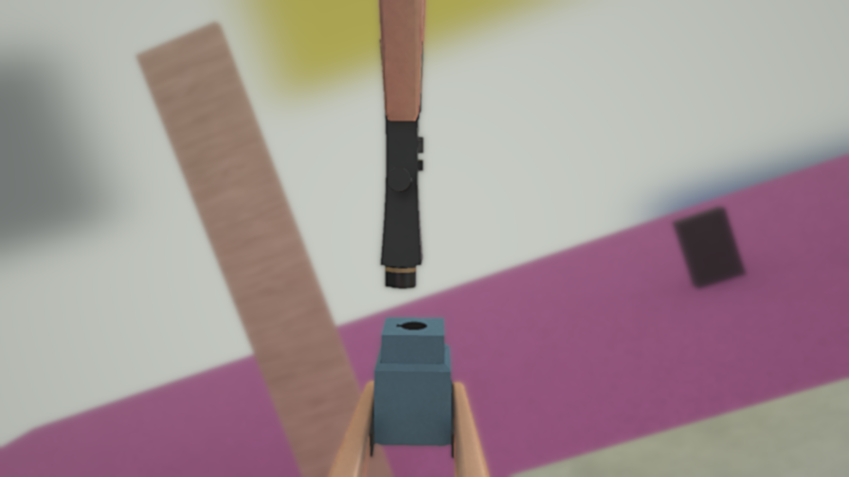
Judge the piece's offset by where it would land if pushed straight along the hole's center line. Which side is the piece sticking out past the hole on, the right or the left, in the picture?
left
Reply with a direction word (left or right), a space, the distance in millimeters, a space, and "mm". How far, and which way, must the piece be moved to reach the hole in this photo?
right 2 mm
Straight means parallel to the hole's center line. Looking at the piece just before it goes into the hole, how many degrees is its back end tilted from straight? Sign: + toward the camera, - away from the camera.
-7°
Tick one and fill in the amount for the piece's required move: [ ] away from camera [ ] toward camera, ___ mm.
Away from camera, 6 mm
